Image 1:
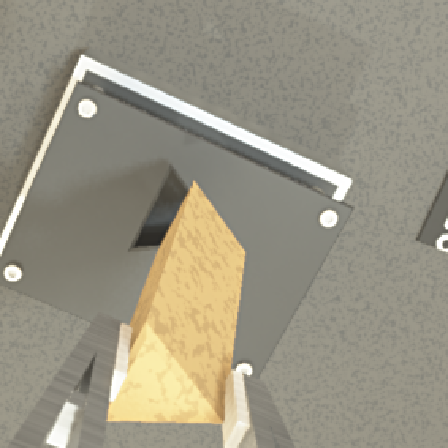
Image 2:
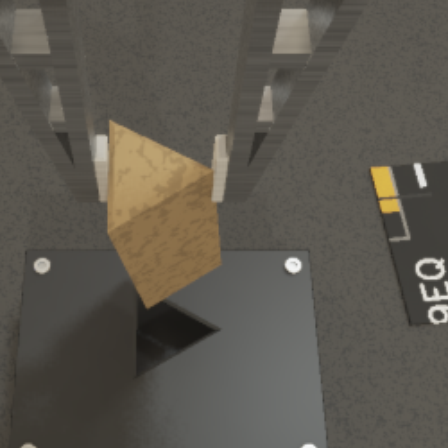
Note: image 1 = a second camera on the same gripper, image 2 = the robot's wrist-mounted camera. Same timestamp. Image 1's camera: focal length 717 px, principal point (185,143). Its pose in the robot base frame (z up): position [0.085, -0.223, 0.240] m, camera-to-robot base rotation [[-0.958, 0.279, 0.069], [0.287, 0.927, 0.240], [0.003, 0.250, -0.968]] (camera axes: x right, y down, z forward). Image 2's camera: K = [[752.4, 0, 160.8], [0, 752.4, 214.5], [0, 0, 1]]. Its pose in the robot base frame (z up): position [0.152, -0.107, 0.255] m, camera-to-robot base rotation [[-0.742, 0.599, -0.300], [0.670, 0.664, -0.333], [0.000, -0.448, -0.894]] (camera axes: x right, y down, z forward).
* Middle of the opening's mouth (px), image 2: (162,329)
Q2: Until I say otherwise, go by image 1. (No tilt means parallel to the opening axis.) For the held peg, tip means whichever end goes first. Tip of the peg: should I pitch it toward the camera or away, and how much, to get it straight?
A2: Away, 4°
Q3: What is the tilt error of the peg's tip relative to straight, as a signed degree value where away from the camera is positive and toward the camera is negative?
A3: -4°
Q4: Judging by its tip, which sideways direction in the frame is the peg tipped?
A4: Right
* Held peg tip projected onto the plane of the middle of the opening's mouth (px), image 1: (197,196)
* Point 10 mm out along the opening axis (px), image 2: (163,317)
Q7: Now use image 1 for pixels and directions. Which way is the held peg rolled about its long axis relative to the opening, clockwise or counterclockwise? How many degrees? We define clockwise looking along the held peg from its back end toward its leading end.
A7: 0 degrees
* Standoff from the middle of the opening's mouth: 24 mm
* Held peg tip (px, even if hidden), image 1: (199,227)
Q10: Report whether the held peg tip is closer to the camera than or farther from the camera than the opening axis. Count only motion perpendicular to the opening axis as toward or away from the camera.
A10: Closer
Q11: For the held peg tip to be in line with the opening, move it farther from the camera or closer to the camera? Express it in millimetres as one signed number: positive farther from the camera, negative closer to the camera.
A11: 7
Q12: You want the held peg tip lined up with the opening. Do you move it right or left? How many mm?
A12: 6 mm left
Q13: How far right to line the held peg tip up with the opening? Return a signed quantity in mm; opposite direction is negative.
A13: -6
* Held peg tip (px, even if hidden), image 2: (172,267)
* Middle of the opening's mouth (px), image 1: (175,220)
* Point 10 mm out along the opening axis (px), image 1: (175,233)
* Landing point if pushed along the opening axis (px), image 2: (170,299)
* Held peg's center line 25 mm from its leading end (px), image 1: (185,276)
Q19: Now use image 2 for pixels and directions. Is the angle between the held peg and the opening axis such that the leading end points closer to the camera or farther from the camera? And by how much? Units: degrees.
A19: 7 degrees farther
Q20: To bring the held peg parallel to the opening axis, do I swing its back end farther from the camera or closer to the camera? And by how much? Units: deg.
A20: 7 degrees farther
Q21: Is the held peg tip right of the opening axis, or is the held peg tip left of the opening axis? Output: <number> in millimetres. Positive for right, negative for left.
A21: 2
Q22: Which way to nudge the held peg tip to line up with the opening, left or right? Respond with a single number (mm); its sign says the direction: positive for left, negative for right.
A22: 2
